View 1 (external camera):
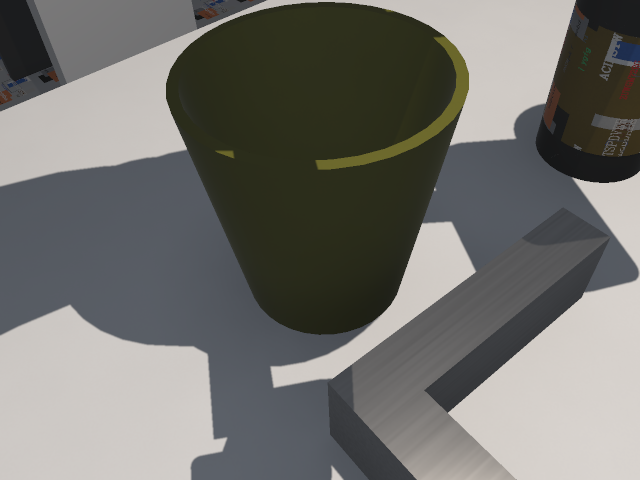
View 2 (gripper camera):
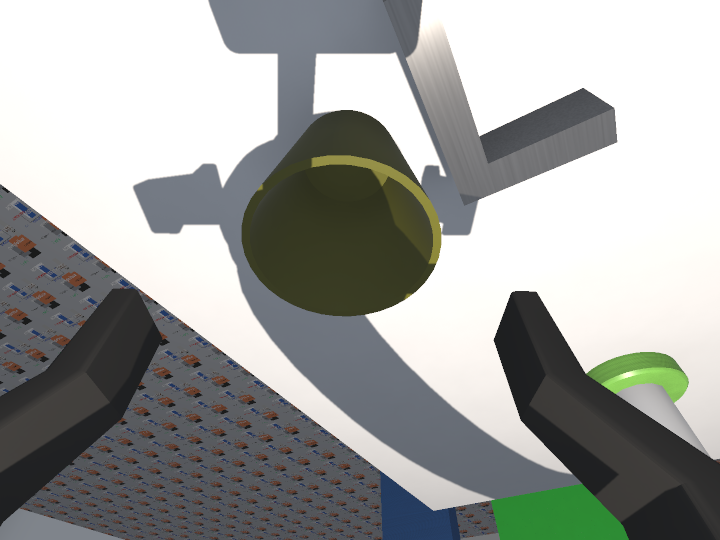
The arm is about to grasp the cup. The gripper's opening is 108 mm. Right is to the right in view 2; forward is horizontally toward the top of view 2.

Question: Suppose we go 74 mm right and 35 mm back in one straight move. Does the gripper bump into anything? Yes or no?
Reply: No
